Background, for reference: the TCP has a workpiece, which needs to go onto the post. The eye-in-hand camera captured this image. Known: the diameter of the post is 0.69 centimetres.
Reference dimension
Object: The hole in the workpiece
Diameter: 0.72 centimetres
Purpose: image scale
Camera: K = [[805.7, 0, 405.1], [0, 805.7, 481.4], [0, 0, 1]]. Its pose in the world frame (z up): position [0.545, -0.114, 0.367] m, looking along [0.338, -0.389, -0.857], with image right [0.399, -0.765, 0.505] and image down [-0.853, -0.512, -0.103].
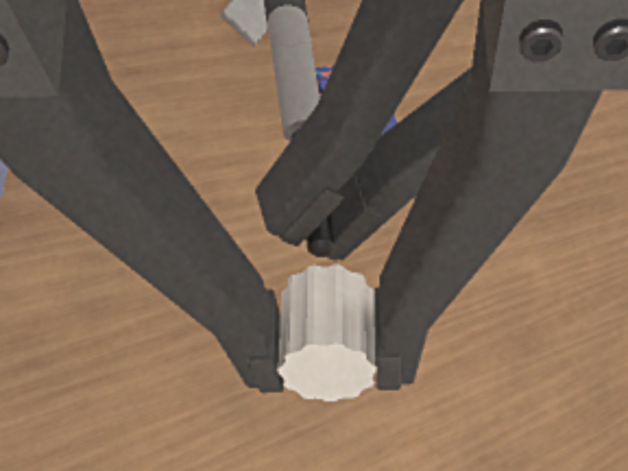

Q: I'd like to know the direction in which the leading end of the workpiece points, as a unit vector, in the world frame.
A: [0.89, 0.29, -0.34]
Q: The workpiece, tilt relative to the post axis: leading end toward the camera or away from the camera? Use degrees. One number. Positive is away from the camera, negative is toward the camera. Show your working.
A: If it were straight, the workpiece would be seen about 62° from end-on
It's seen about 49° from end-on
Its rear end leans 62 - 49 = 13° toward the camera, so its leading end points away from the camera
Final answer: 13
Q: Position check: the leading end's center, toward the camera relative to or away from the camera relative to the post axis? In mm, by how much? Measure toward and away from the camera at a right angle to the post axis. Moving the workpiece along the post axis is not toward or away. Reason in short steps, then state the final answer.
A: Leading end at (328, 297), post at (321, 252)
Gap along the axis ≈ 12.9 mm
Pushed straight on, it lands at (321, 248)
Its miss has a component of 3.5 px toward the camera
Scale that way ≈ 2.21 px/mm
Offset = 3.5 / 2.21 = 1.6 mm
Final answer: 1.6 mm toward
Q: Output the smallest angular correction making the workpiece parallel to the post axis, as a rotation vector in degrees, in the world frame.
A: [7, -7, 12]
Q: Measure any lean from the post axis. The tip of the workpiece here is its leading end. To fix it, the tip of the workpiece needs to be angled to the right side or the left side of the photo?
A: It needs to be angled to the left side.
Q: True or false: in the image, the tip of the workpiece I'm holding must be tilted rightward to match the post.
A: False
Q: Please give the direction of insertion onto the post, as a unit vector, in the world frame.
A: [0.84, 0.52, -0.19]
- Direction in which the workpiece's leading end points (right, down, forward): [-0.04, -0.88, 0.48]
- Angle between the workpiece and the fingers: 76 degrees
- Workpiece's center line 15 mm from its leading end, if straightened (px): (337, 355)
